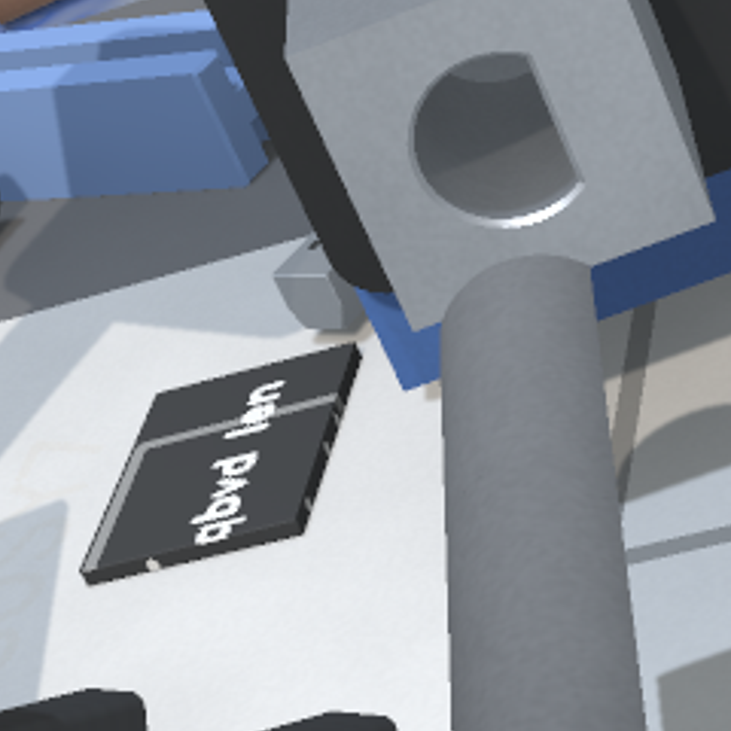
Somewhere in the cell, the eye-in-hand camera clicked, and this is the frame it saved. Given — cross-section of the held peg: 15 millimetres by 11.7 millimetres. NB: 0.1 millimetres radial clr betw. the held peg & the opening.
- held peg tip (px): [538, 340]
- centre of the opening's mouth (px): [504, 140]
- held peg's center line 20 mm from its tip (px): [552, 495]
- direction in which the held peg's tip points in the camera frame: [-0.04, -0.52, 0.86]
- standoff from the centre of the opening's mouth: 28.0 mm
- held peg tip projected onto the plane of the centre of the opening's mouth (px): [518, 179]
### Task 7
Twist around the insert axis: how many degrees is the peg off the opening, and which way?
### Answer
17°, clockwise
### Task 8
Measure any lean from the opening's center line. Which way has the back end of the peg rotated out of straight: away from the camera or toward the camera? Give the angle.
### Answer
Away from the camera, 3°
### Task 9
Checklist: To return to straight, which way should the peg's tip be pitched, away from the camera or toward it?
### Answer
The tip should be pitched 3° away from the camera.
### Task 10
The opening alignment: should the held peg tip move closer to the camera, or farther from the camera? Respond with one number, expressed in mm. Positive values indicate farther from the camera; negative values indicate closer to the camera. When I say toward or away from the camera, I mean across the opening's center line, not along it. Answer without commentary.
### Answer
-3.7
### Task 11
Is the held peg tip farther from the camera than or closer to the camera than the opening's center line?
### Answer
farther
